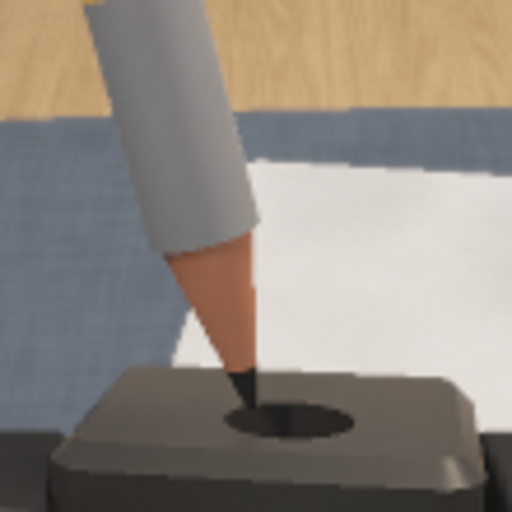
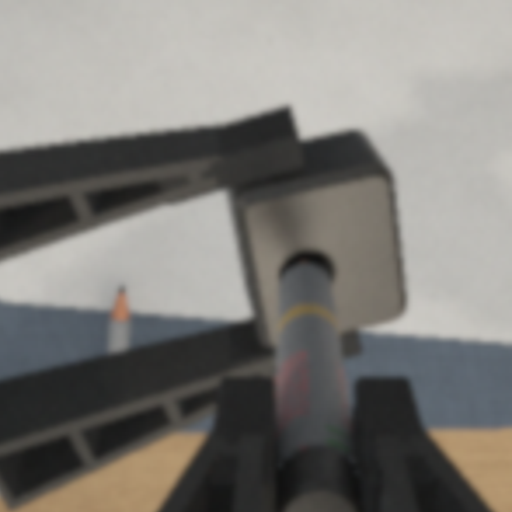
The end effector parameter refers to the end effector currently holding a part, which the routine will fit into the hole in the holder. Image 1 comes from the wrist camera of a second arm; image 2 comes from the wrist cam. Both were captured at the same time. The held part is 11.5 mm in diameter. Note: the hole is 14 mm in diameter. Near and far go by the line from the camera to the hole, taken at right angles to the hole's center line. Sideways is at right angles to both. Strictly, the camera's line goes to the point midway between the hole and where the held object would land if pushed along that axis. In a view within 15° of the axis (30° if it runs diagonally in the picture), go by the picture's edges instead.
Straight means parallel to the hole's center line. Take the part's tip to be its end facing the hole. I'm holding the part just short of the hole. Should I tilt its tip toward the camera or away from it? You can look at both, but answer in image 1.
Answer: Toward the camera.
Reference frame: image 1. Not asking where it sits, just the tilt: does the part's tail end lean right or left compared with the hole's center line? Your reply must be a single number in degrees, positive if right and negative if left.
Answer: -15
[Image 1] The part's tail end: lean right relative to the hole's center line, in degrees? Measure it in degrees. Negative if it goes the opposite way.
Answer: -15
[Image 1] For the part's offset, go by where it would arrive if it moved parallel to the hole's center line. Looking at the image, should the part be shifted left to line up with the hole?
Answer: No
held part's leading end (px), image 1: (252, 408)
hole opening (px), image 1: (289, 420)
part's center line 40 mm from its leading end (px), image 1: (153, 40)
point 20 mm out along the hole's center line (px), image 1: (294, 232)
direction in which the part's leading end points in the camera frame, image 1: [0.25, 0.91, 0.34]
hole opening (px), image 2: (306, 274)
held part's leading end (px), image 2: (303, 263)
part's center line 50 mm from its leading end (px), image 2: (308, 341)
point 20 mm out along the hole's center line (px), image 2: (325, 320)
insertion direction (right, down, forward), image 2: [-0.17, -0.53, 0.83]
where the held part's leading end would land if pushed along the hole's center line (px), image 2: (302, 261)
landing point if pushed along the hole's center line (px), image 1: (252, 419)
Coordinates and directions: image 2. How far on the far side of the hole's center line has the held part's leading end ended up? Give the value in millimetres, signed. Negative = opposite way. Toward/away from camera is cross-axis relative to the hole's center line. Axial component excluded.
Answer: -4.0
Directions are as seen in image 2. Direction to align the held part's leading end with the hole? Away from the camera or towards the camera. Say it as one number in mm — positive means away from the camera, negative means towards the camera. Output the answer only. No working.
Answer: +4.0
